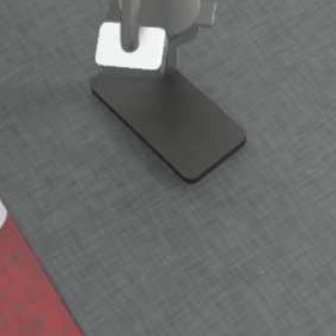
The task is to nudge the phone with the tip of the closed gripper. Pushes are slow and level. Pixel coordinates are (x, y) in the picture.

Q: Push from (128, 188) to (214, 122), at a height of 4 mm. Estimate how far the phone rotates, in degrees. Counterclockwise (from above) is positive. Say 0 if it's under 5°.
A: 39
